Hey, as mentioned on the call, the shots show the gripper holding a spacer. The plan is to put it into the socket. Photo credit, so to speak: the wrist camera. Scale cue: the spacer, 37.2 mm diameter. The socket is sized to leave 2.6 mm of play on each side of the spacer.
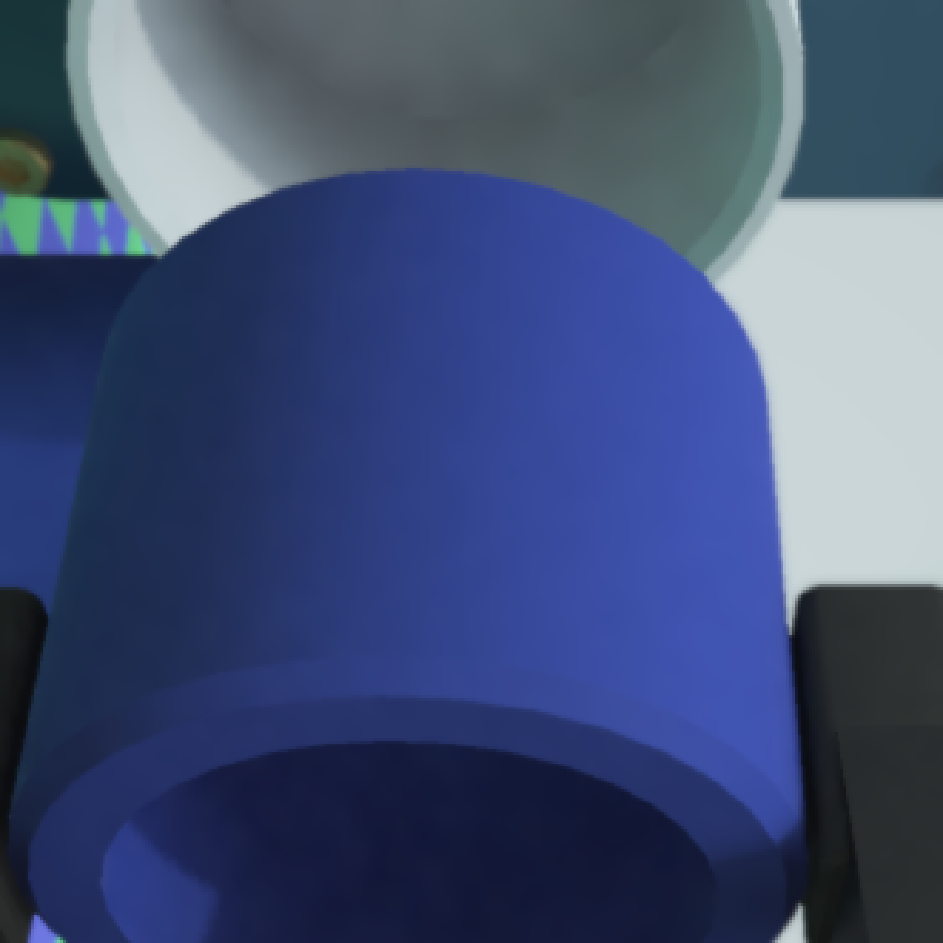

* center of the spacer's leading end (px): (438, 435)
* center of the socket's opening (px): (440, 118)
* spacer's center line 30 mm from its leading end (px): (413, 907)
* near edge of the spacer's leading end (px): (454, 170)
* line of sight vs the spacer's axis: 47°
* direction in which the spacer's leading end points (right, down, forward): [-0.01, -0.82, 0.57]
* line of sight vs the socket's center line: 38°
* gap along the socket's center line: 29 mm
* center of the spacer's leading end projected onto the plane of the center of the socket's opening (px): (455, 109)
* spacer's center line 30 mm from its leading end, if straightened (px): (414, 907)
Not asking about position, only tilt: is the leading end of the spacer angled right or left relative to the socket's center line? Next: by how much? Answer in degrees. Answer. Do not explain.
0°
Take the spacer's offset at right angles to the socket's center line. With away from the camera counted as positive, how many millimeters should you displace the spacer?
1 mm
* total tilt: 0°
